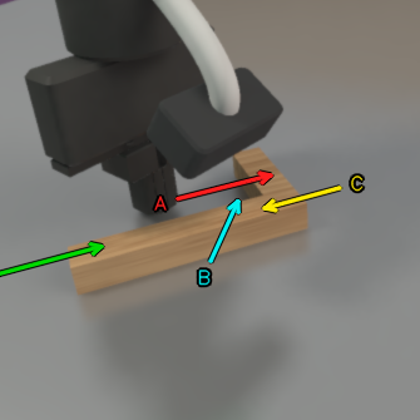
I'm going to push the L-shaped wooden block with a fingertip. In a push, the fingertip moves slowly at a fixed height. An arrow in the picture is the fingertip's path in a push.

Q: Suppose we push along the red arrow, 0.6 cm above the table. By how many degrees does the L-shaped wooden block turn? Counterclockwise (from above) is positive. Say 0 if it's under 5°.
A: -16
